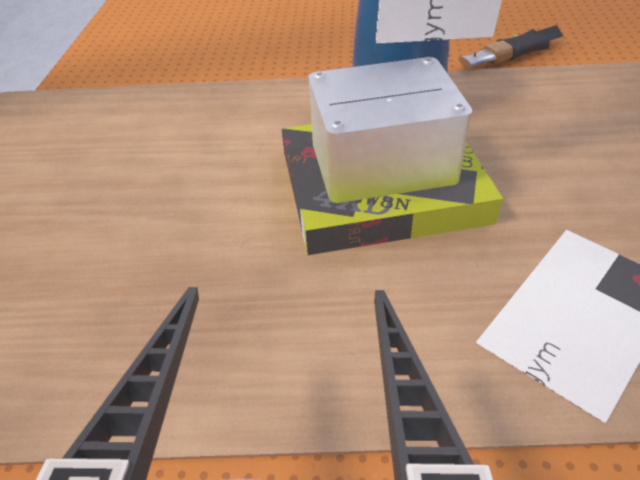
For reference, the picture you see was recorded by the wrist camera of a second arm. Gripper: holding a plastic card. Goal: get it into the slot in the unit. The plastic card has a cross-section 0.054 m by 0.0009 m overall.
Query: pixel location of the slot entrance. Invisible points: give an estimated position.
(386, 95)
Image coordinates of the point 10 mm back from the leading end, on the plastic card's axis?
(438, 17)
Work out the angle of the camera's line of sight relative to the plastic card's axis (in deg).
65.7
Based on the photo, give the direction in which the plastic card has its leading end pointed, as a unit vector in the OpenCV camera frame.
[-0.01, 0.70, 0.71]
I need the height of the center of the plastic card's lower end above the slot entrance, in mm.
23
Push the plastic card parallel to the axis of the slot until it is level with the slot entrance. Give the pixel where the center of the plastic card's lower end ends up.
(429, 86)
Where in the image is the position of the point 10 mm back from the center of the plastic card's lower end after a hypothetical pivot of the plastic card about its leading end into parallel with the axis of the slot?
(437, 17)
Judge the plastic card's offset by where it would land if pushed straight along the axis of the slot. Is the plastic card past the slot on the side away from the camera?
Yes
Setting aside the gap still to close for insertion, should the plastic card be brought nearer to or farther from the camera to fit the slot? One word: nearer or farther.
nearer
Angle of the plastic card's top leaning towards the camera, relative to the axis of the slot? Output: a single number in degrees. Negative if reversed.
-1.2
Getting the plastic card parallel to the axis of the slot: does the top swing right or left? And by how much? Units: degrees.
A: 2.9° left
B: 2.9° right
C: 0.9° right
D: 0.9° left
A
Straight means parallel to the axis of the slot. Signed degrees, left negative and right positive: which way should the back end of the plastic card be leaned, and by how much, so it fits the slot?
-2.9°
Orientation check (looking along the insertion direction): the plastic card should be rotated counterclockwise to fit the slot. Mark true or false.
True
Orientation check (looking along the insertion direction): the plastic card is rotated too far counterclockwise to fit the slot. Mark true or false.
False
